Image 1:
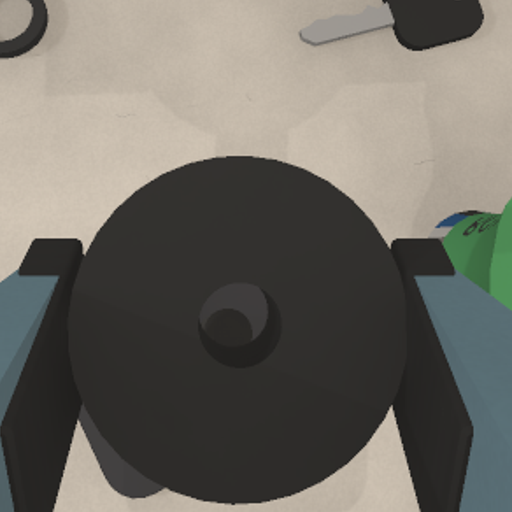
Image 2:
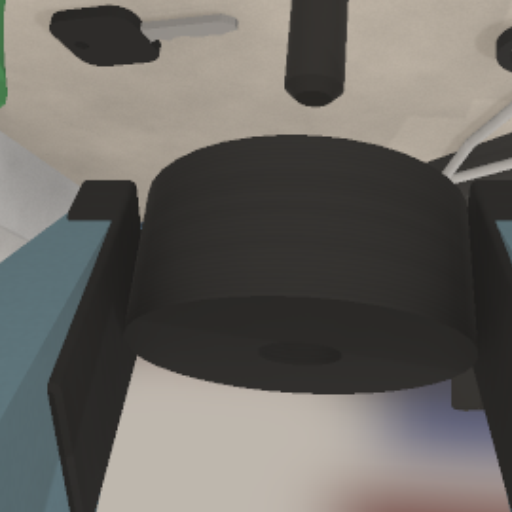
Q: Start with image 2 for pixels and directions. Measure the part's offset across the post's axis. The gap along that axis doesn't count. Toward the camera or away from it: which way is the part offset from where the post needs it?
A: Away
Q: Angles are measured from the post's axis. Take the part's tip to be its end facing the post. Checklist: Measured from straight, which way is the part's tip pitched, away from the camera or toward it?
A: The tip is pitched 7° away from the camera.
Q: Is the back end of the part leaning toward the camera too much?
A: Yes
